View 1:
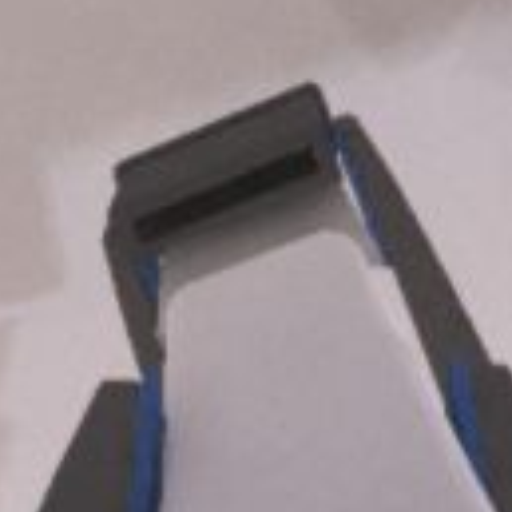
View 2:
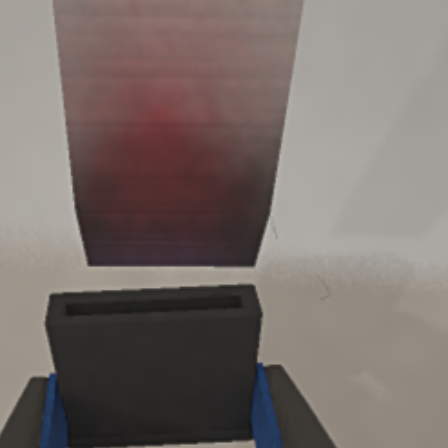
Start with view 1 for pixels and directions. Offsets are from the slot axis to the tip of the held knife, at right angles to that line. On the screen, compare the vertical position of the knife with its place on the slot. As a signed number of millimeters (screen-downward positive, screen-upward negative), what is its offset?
+0.9 mm

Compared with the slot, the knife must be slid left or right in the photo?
Left

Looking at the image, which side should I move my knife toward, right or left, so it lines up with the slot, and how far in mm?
Left, 3.4 mm

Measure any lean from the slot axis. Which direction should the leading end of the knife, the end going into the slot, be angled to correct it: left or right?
right

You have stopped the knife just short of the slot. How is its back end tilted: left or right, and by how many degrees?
Right, 2°

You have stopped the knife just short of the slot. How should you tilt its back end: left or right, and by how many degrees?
Left, 2°

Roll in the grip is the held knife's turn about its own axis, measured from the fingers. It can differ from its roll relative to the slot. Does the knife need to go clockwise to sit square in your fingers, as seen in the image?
Yes

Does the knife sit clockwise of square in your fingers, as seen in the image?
No
